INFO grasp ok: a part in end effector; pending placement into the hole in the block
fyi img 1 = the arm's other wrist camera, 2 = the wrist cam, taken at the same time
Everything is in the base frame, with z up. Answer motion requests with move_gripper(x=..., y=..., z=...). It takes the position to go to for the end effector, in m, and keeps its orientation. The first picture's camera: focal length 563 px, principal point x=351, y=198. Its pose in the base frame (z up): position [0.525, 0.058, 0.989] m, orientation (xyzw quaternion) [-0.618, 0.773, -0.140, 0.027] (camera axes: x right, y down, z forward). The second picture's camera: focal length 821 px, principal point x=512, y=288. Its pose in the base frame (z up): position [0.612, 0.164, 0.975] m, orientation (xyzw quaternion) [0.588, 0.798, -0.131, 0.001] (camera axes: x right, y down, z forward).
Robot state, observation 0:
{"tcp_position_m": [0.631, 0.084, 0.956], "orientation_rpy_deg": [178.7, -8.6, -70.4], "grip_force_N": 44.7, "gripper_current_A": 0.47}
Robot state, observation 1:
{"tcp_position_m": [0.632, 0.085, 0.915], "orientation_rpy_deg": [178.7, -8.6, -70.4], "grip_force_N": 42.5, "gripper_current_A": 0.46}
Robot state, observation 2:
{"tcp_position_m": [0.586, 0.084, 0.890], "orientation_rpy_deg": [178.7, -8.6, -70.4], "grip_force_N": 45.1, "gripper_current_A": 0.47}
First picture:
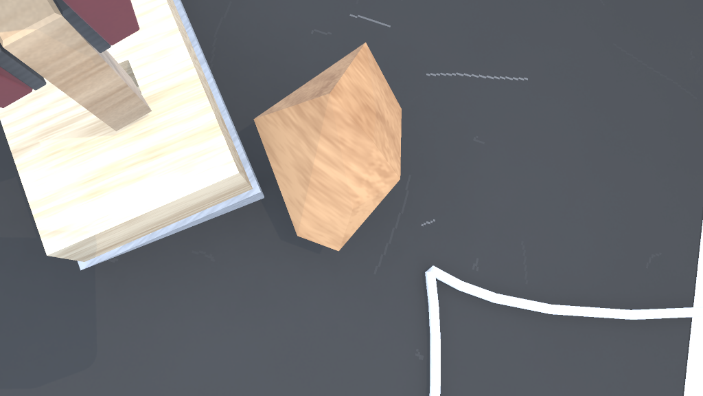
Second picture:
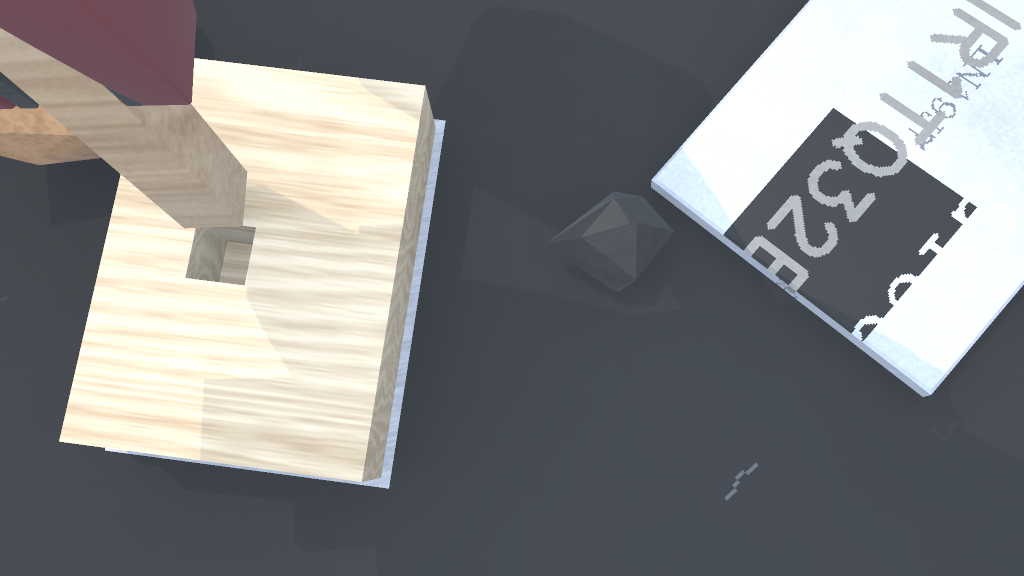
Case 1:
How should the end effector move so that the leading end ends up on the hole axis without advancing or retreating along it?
move_gripper(x=0.594, y=0.086, z=0.890)
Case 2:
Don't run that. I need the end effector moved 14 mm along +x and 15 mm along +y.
move_gripper(x=0.600, y=0.099, z=0.890)
